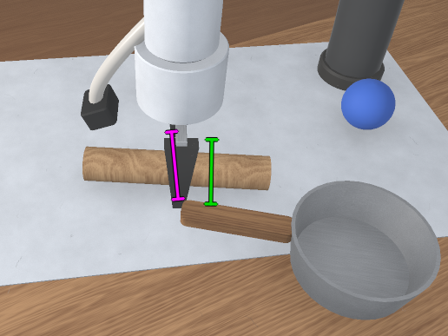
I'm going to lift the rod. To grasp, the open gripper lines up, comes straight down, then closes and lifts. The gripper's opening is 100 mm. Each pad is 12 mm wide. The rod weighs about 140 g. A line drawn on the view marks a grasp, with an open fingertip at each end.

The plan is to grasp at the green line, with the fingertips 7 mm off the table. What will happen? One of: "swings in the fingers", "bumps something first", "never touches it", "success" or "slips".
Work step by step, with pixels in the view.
Open fingertips: [210, 204] and [211, 139]
Way in: clear.
The fingers overlap it by 32 mm from their tips.
Width at the pads: 38 mm
Once gripped, the pads press on it head-on.
Weight: about 140 g
Center of mass: [176, 168], 39 mm horizontally from the middle of where it's gripped
The pads can hold that.
Answer: success
